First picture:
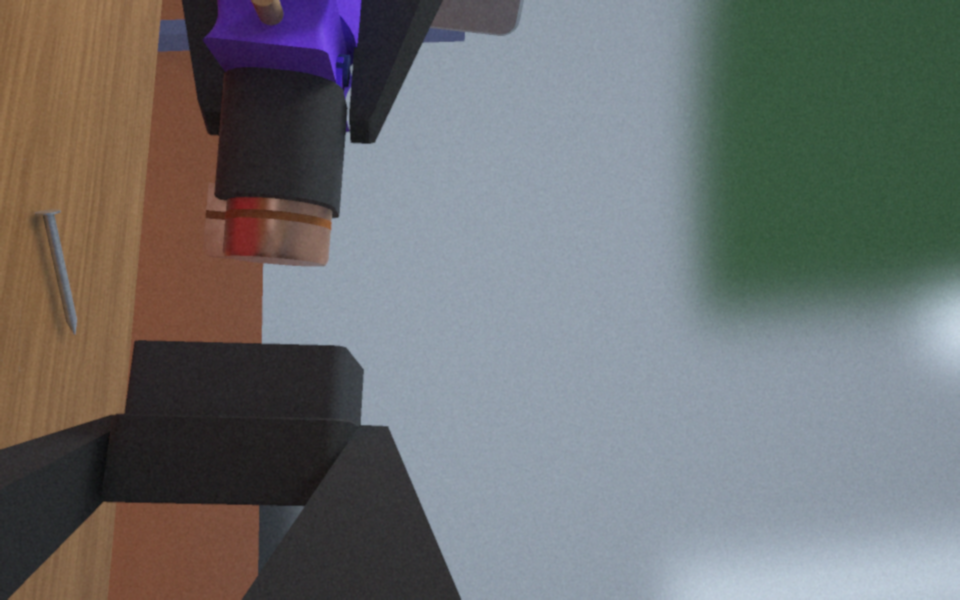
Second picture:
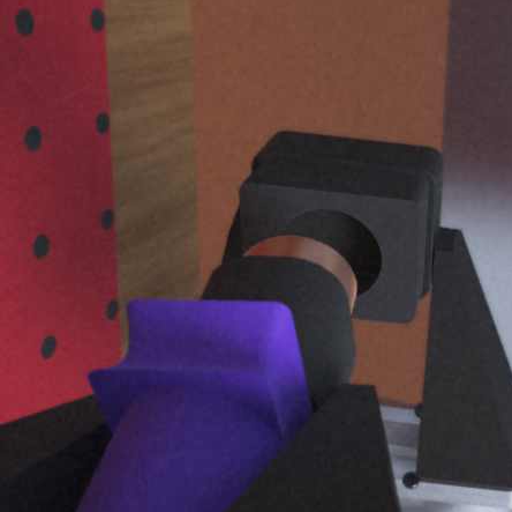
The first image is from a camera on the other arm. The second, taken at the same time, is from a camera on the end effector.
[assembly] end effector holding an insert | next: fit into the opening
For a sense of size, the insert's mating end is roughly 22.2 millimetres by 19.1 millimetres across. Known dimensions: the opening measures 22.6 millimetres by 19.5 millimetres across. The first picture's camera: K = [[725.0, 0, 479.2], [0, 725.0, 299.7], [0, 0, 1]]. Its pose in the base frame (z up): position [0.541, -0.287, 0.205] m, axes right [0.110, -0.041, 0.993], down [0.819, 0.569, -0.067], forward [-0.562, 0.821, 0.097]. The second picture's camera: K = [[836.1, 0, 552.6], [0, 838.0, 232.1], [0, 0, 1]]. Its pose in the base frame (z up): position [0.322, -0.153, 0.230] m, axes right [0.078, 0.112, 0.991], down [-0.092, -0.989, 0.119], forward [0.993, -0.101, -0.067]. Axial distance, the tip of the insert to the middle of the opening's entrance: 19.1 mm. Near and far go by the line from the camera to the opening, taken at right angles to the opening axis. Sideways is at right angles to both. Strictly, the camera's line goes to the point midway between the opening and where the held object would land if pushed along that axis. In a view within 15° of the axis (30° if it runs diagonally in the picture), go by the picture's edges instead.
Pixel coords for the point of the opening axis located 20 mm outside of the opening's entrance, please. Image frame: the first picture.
(270, 246)
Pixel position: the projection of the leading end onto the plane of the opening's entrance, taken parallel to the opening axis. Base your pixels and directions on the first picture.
(266, 362)
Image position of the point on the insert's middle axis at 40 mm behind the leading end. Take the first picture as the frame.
(292, 50)
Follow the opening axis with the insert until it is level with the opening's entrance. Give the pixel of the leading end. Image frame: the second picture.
(327, 226)
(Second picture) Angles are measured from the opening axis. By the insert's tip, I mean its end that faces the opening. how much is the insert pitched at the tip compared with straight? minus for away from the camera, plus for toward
+10°
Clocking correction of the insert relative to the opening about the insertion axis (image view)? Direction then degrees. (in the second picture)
CW 5 deg
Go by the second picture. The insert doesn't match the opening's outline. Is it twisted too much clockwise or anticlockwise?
anticlockwise
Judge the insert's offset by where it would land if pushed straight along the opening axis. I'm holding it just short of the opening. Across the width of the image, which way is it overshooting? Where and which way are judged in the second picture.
To the left.
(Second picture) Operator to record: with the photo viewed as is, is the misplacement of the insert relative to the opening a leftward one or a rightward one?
Leftward
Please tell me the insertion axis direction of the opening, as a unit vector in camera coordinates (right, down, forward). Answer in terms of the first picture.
[-0.02, 0.97, -0.24]
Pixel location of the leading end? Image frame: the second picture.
(299, 278)
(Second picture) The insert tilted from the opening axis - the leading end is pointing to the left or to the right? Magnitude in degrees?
Left, 7 degrees
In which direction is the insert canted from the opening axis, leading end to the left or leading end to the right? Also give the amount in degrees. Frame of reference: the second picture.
Left, 7 degrees
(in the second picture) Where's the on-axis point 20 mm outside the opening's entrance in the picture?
(300, 313)
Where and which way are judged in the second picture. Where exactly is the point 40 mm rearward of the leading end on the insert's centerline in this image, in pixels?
(228, 489)
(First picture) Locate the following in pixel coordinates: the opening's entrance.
(260, 357)
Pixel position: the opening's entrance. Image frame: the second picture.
(329, 256)
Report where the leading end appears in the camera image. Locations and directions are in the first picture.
(276, 261)
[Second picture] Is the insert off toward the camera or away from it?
toward
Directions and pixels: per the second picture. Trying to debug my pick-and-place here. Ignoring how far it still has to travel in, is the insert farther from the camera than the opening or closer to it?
Closer
